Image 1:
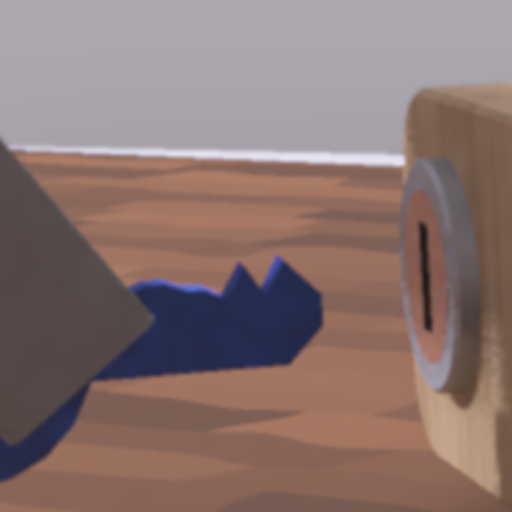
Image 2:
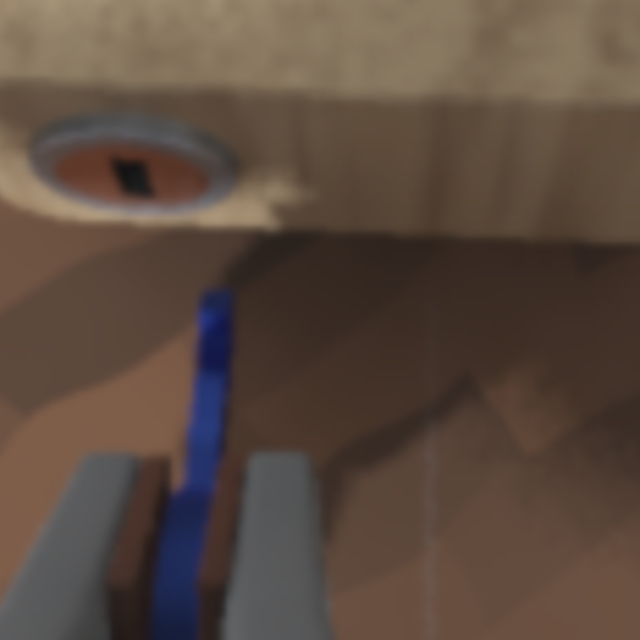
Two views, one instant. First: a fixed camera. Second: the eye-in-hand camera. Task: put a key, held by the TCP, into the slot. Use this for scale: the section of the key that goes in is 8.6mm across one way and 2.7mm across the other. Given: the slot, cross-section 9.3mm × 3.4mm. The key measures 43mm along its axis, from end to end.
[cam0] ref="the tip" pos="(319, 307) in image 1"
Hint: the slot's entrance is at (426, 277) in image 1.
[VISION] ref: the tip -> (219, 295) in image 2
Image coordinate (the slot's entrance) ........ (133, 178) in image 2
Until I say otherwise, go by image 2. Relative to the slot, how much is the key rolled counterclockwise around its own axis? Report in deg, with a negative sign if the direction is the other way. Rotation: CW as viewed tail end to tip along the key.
-1

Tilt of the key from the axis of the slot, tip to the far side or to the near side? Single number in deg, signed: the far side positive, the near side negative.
0

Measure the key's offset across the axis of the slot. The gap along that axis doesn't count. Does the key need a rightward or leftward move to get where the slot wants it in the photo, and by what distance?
Leftward, 9.0 mm

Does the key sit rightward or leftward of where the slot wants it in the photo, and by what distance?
Rightward, 9.0 mm
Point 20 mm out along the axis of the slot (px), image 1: (191, 295)
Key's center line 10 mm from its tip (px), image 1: (197, 316)
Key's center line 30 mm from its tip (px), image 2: (191, 623)
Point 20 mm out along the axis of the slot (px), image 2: (111, 381)
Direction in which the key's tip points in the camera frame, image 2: [0.05, -0.94, 0.35]
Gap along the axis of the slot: 11.2 mm
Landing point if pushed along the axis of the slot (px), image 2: (228, 183)
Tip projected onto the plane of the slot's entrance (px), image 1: (452, 296)
